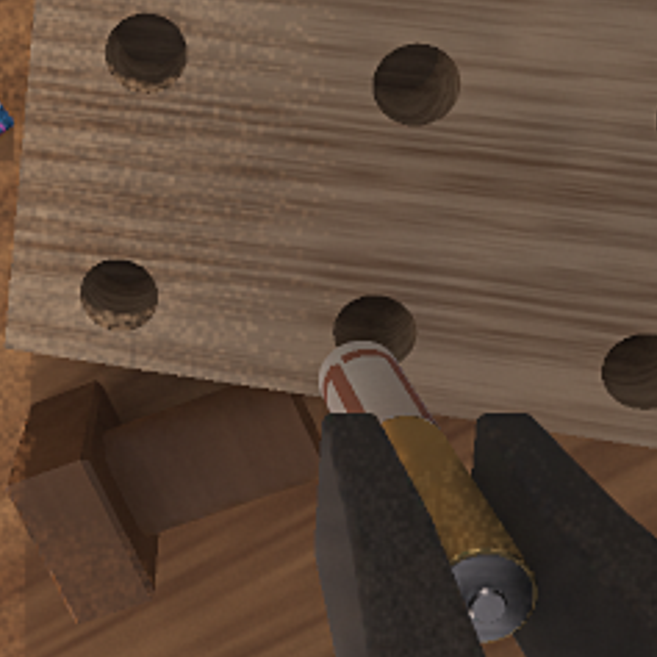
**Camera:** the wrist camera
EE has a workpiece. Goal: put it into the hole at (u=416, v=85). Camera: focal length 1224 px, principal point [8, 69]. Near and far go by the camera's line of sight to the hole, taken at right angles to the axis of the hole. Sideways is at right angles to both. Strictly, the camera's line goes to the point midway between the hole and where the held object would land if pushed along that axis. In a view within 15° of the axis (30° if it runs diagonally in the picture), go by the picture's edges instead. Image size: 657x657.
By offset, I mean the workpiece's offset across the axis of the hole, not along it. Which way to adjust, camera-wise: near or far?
Near.

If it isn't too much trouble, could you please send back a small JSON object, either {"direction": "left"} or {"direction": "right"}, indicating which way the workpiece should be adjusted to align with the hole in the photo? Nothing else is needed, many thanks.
{"direction": "right"}

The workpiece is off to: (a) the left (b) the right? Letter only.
a

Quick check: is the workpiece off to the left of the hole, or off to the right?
It's off to the left.

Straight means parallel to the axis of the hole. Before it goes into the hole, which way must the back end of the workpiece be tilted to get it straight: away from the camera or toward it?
The back end must be tilted 4° toward the camera.

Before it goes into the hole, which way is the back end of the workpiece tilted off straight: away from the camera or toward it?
The back end is tilted 4° away from the camera.

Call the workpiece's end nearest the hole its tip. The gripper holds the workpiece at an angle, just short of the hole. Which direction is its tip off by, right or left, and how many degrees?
Left, 8 degrees

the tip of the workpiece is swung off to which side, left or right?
left
